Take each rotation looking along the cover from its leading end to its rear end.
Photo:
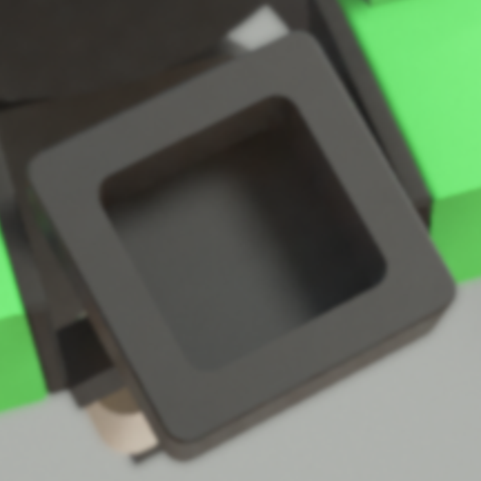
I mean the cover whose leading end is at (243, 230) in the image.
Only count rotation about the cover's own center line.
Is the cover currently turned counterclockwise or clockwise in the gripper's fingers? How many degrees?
12° counterclockwise

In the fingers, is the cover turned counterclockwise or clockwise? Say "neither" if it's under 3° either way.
counterclockwise
